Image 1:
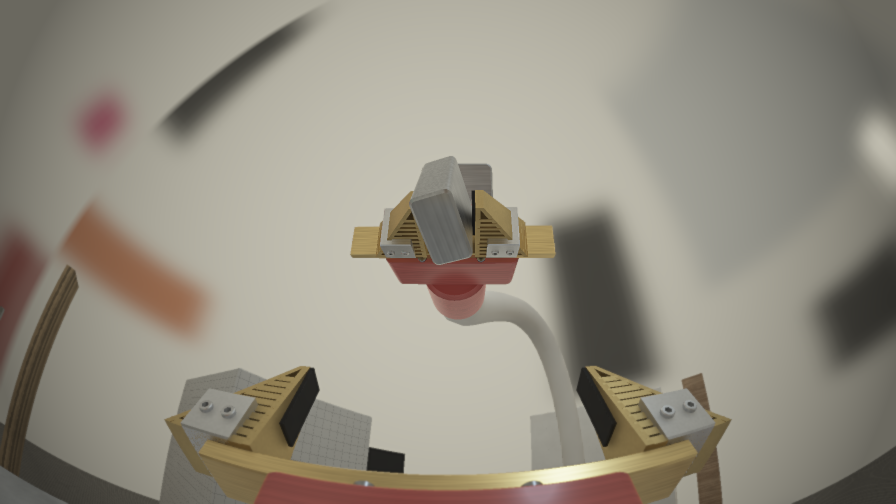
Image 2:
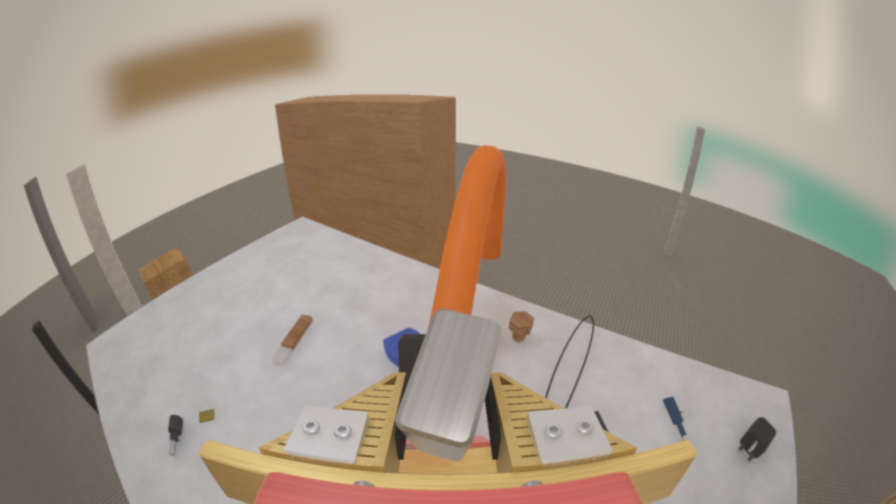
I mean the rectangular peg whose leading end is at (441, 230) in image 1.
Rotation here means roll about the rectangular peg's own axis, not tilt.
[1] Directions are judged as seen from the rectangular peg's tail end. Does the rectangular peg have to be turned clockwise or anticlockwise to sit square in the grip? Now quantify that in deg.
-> 16° anticlockwise
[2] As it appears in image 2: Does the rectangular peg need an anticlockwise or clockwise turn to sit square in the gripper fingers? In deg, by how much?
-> 16° anticlockwise
